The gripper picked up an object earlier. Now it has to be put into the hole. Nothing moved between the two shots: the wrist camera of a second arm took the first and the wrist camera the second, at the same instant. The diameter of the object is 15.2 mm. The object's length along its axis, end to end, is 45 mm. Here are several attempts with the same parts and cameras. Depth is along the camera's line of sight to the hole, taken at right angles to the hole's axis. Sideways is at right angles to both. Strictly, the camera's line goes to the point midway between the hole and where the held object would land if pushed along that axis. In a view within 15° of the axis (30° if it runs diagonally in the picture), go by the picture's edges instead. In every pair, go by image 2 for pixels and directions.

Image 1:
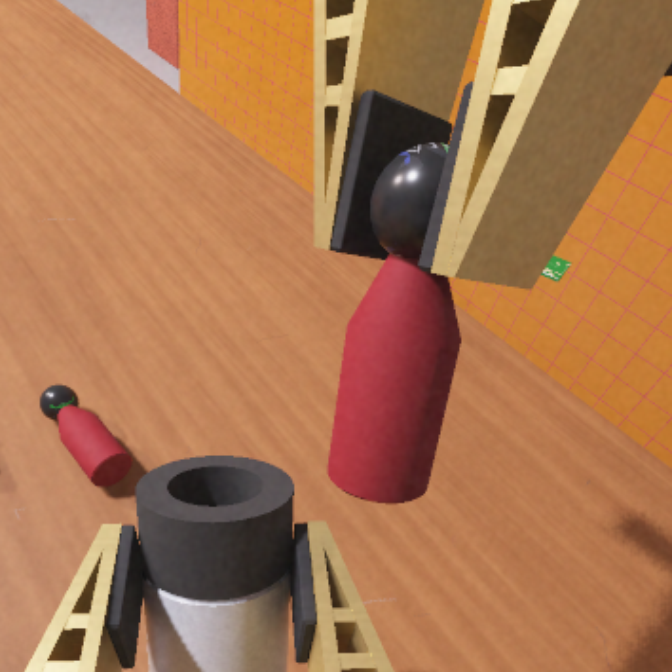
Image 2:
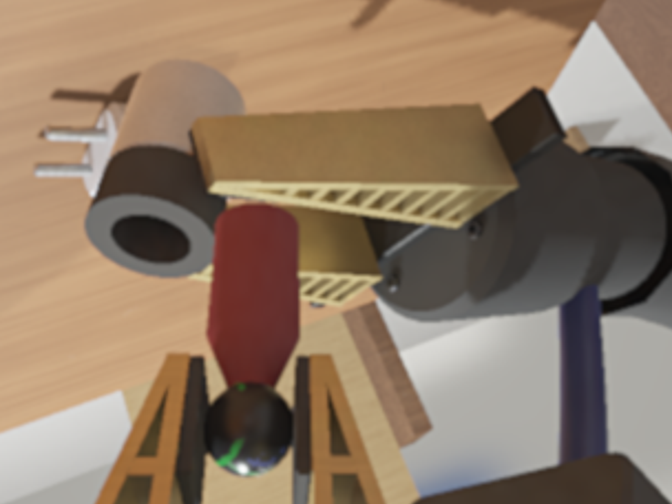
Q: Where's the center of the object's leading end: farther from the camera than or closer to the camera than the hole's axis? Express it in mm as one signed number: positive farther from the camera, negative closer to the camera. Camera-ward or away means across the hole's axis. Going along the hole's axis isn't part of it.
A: -19.6
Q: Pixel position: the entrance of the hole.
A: (151,240)
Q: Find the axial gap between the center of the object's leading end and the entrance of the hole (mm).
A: 6.0

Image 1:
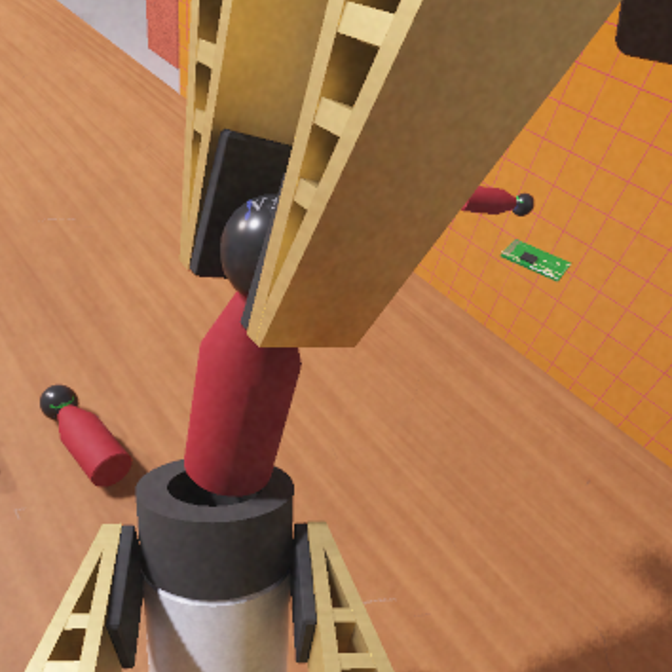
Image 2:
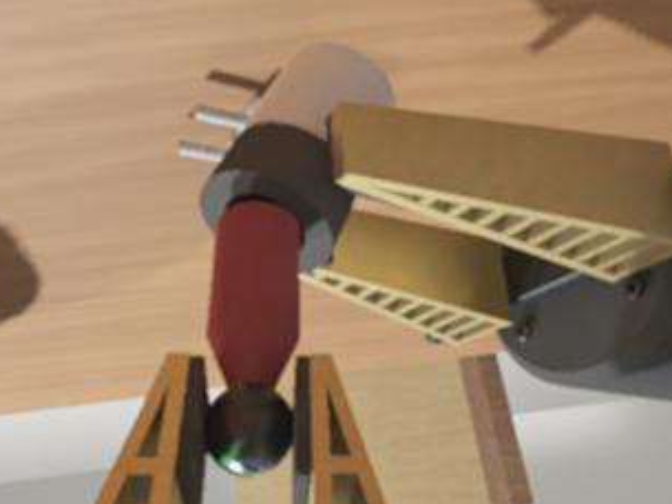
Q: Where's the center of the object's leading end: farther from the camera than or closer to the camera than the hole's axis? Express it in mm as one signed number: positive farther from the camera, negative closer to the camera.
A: -2.3
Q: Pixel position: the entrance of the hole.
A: (264,226)
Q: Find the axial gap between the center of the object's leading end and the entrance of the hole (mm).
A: 2.8

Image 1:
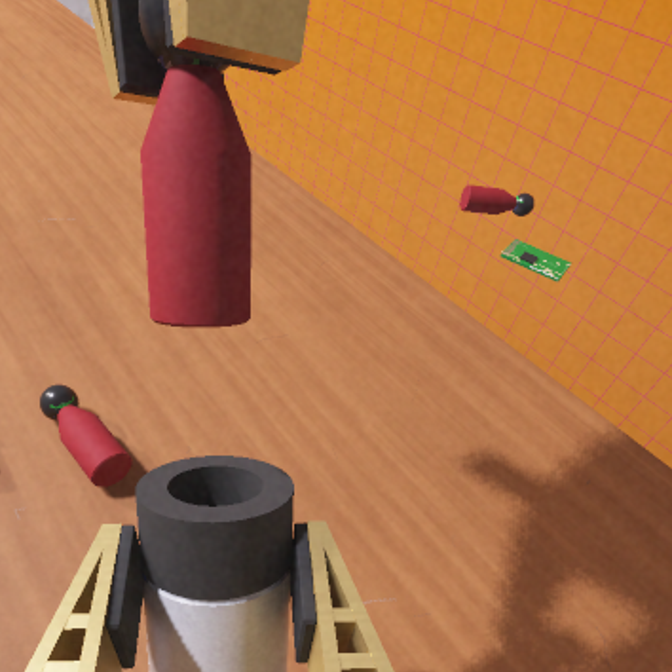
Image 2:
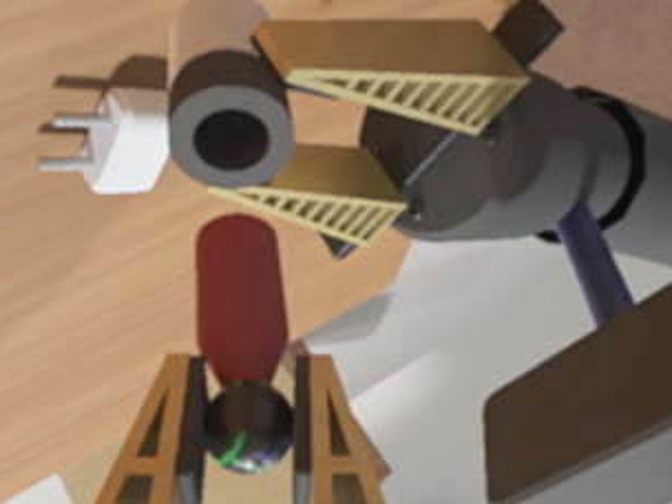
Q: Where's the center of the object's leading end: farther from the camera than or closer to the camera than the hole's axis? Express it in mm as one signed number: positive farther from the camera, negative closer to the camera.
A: 1.8
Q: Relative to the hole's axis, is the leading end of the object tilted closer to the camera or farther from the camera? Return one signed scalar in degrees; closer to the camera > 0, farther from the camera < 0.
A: 0.0
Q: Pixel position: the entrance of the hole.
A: (231,141)
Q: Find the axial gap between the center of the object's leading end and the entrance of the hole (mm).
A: 27.9
